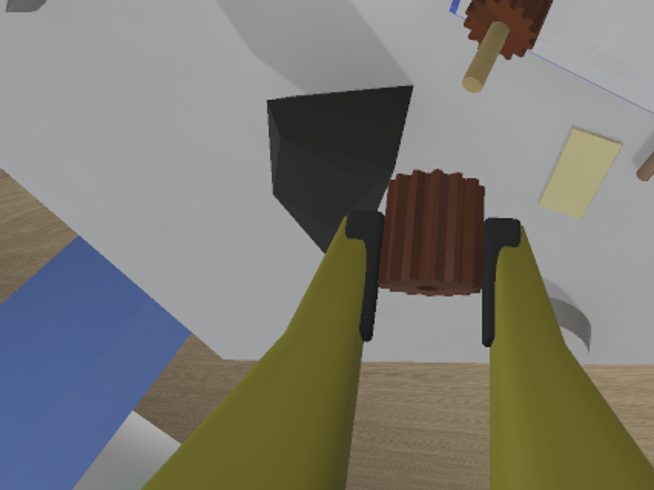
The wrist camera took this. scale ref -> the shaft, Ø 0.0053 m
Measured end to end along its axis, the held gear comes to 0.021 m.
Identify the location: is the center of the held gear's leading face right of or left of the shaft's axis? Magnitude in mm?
right, 3.0 mm
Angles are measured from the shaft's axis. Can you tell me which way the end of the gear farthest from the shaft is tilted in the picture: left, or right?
Right
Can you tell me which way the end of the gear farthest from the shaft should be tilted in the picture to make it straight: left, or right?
Left
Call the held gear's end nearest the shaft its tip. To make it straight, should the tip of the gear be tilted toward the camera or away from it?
The tip should be tilted 7° away from the camera.
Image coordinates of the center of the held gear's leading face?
[436, 187]
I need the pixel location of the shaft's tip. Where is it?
[471, 85]
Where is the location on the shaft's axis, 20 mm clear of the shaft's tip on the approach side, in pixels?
[441, 145]
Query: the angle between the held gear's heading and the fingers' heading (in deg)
11°
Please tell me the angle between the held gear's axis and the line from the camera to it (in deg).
70°
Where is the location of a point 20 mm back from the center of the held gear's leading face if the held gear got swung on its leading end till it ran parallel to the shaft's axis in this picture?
[397, 270]
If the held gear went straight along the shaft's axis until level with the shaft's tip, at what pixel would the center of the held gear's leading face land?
[483, 89]
